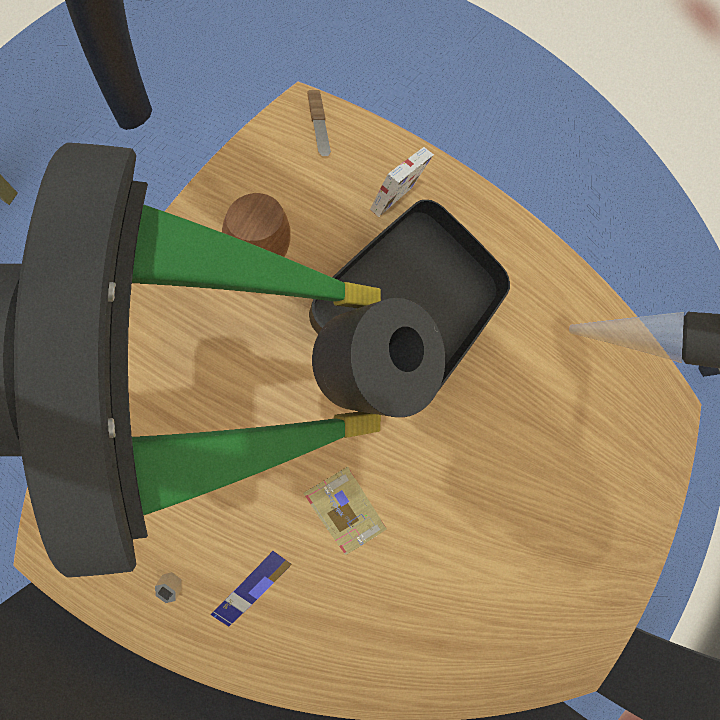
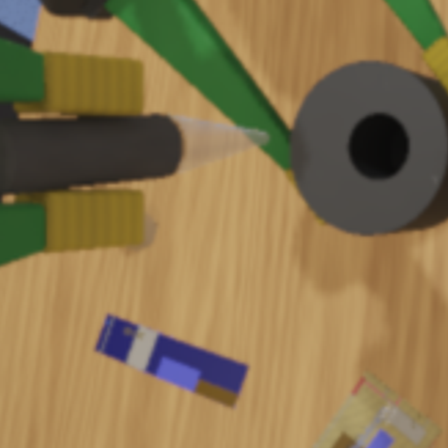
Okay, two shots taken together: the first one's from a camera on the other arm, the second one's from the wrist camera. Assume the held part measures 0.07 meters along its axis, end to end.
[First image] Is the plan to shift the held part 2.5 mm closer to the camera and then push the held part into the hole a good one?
Not yet. Swing the held part's rear end 8° up in the image, pivoting on its leading end. Then make that move, and guide it straight in.
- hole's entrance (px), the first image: [407, 349]
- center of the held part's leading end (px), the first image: [570, 329]
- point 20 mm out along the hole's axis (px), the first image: [443, 345]
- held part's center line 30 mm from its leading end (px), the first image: [679, 337]
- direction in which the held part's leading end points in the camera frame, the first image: [-0.53, -0.10, 0.84]
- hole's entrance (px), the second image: [378, 146]
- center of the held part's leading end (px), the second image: [264, 138]
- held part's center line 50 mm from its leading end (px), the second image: [83, 151]
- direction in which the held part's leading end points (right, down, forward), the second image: [0.74, -0.05, 0.67]
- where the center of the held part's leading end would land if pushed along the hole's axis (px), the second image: [385, 151]
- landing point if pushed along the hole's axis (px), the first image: [411, 346]
